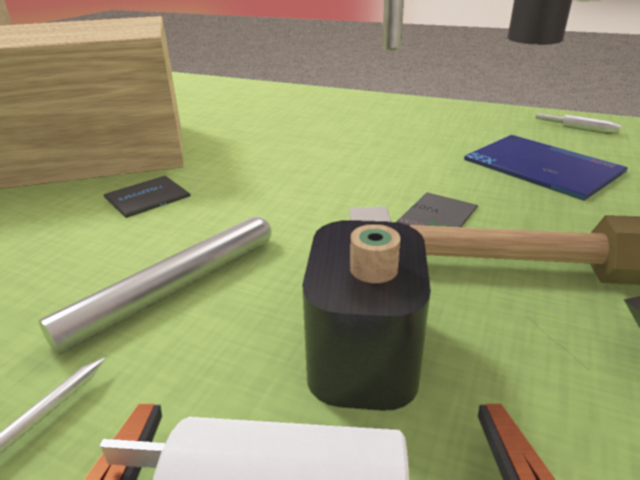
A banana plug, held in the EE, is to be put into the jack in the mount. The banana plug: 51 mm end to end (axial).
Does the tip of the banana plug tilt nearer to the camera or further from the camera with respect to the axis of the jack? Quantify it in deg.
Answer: 0 deg
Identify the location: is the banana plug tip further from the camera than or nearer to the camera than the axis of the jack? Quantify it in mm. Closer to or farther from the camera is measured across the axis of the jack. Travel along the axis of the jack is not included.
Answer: nearer, 3.6 mm
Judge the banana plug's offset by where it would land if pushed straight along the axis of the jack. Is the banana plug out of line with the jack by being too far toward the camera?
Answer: Yes
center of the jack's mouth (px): (375, 237)
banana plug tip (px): (391, 48)
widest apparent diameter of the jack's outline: 16 px
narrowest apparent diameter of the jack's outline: 8 px
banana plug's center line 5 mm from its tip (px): (392, 22)
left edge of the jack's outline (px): (367, 236)
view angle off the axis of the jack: 58 deg
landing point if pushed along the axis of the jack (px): (380, 244)
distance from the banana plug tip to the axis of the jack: 3.9 mm
